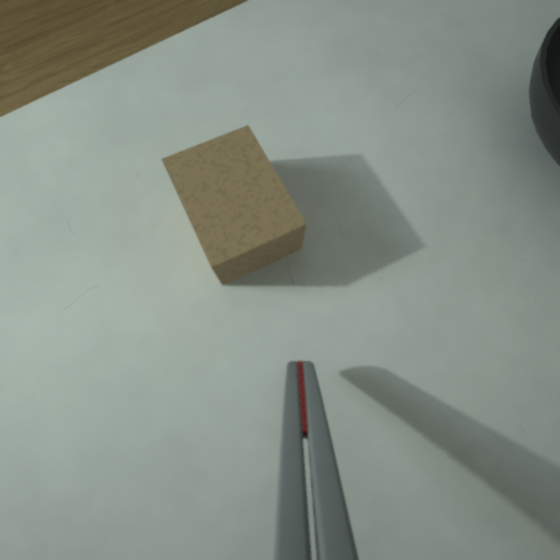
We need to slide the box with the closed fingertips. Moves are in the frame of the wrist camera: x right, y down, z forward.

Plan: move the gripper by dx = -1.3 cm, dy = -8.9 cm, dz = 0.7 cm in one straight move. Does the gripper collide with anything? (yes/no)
yes

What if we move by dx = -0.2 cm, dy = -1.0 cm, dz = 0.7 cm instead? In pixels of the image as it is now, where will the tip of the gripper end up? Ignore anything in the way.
[294, 338]
